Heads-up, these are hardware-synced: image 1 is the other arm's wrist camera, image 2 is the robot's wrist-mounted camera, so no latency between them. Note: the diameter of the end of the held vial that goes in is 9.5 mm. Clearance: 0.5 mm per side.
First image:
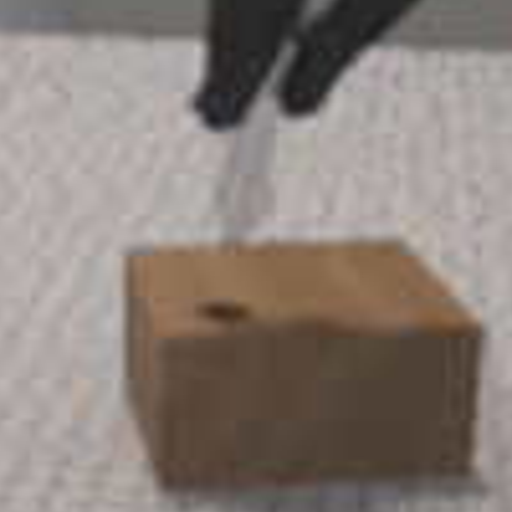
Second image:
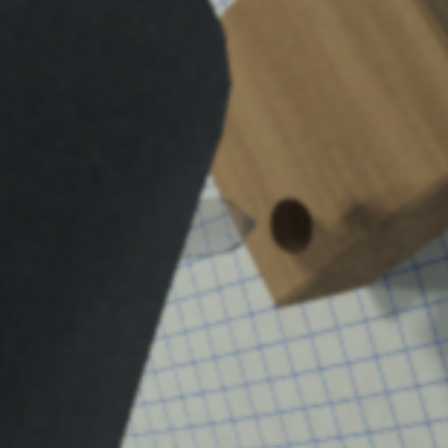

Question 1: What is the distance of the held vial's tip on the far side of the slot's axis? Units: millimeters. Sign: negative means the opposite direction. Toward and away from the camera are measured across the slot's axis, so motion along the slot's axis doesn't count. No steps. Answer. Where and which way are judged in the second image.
-0.7
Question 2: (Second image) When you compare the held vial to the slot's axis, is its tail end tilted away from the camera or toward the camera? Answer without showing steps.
toward
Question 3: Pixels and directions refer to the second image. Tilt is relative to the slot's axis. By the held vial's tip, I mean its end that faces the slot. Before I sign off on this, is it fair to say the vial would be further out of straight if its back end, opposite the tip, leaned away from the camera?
No
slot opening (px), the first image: [224, 311]
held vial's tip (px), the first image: [232, 250]
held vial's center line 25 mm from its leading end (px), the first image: [254, 113]
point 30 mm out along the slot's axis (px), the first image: [229, 148]
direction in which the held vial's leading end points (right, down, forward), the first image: [-0.14, 0.90, 0.41]
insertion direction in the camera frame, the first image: [-0.01, 0.92, 0.40]
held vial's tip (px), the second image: [250, 223]
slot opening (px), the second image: [291, 225]
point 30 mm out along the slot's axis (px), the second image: [168, 242]
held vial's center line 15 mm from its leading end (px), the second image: [195, 228]
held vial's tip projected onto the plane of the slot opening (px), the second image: [292, 218]
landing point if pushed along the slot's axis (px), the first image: [230, 310]
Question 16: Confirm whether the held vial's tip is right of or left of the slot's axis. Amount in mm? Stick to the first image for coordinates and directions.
right, 1.0 mm
